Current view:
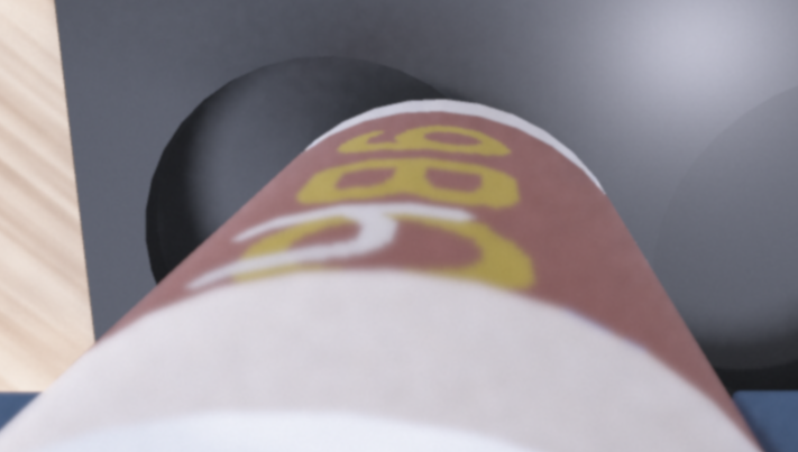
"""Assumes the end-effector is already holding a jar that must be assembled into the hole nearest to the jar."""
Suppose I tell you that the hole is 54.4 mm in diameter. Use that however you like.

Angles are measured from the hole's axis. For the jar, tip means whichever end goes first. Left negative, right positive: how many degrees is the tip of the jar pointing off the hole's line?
5°
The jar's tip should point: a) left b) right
a
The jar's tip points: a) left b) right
b
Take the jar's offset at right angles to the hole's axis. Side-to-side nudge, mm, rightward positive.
-15 mm
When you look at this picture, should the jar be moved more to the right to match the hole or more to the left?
left
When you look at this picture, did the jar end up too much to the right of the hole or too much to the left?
right
